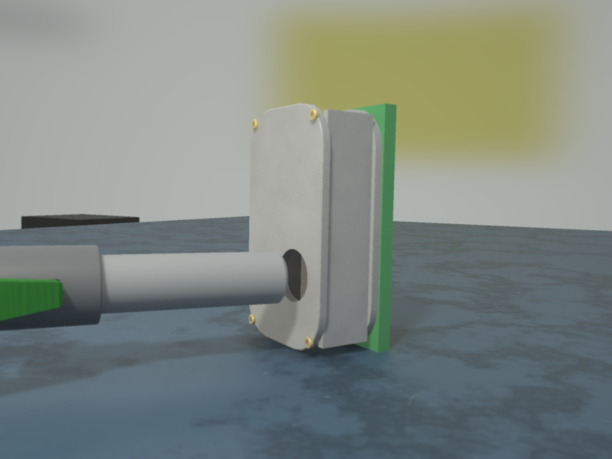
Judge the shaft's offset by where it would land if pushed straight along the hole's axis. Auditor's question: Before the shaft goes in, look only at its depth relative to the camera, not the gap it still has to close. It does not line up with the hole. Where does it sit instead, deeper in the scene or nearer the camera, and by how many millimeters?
Nearer the camera, 2.1 mm

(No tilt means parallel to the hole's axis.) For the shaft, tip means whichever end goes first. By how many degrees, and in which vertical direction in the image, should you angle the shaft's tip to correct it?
2° up

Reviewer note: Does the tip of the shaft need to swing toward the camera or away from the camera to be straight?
The tip needs to swing 9° away from the camera.
